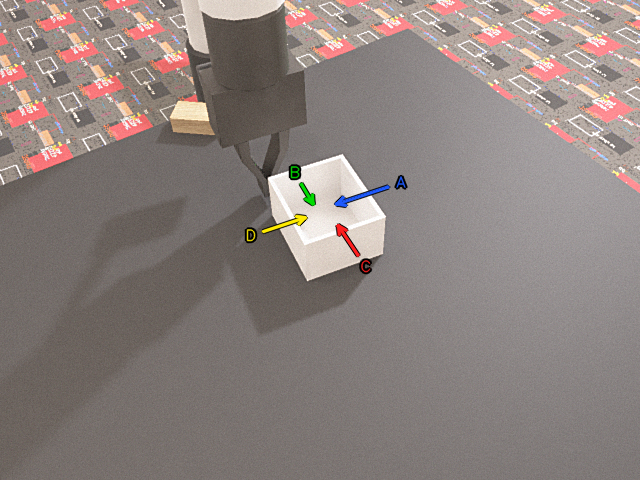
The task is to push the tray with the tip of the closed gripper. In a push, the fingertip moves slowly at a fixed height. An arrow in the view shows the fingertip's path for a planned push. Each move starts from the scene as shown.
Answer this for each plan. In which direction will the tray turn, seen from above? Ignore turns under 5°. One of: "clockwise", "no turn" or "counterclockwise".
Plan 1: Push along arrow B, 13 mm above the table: no turn
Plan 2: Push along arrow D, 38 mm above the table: no turn
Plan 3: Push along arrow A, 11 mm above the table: counterclockwise
